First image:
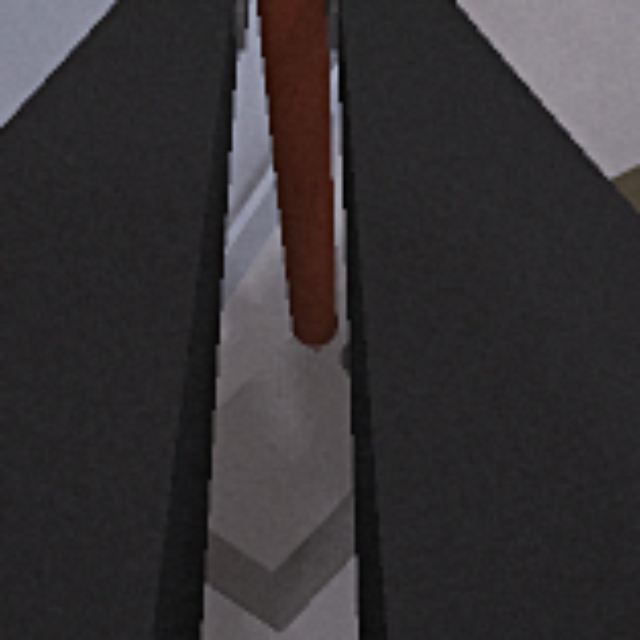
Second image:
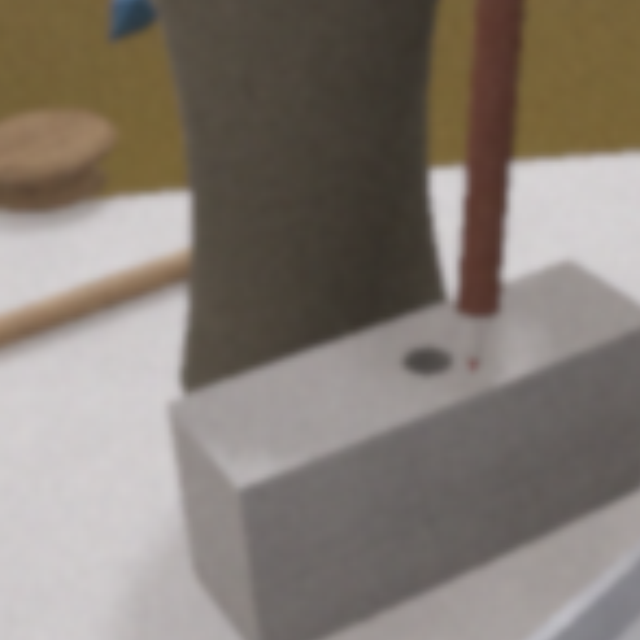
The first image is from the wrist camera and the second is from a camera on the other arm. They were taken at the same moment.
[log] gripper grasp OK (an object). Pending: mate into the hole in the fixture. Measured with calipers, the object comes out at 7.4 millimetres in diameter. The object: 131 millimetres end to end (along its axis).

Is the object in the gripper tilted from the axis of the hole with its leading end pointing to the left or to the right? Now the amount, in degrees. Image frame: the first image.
right, 1 deg
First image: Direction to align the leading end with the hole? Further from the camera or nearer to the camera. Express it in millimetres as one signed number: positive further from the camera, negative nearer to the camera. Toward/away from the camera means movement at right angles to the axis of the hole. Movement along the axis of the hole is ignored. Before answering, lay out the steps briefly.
The first image: leading end at [316, 351], hole at [365, 357]
The second image: leading end at [472, 372], hole at [427, 361]
Let g be the gap along the axis, d the offset away from the first image's camera, and s the offset to the right in the first image
s ≈ -8.2 mm
In the first image it looks 0.6 mm out along the axis: 0.51 g + 0.86 d + 0.04 s = 0.6
In the second image it looks -1.9 mm out along the axis: 0.83 g - 0.51 d + 0.2 s = -1.9
Solving: g = 0.3 mm, d = 0.9 mm
=> -0.9
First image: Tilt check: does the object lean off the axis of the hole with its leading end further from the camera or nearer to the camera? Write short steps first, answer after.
If it were straight, the object would be seen about 31° from end-on
It's seen about 22° from end-on
Its tail end leans 31 - 22 = 9° nearer to the camera, so its leading end points further from the camera
=> further
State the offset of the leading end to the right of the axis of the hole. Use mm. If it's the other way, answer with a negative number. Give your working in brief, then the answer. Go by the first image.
Leading end at [316, 351], hole at [365, 357]
Gap along the axis ≈ 0.2 mm
Pushed straight in, it lands at [316, 352]
Its miss has a component of 48.6 px to the left
Scale that way ≈ 5.94 px/mm
Offset = 48.6 / 5.94 = 8.2 mm
=> -8.2
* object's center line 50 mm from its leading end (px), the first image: [306, 219]
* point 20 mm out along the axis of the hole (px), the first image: [368, 296]
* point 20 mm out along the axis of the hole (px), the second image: [425, 256]
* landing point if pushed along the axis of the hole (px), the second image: [472, 373]
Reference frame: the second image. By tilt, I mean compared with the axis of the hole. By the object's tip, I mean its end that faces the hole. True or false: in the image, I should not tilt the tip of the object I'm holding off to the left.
True
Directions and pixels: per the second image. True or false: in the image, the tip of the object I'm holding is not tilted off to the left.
False
